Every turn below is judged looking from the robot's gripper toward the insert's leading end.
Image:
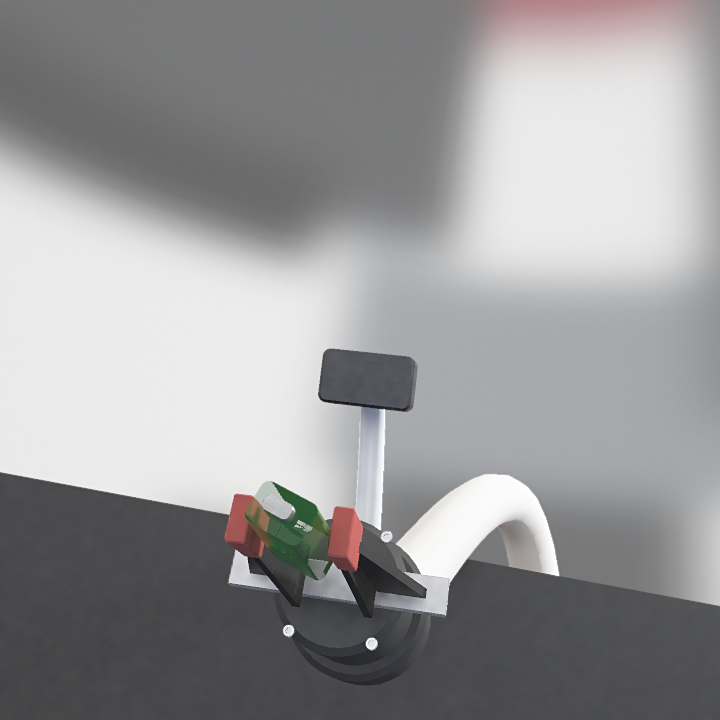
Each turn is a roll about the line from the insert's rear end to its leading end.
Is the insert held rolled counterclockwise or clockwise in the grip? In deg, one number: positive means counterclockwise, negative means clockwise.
20
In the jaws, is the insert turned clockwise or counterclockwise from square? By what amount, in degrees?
20° counterclockwise
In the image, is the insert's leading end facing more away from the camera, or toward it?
Toward
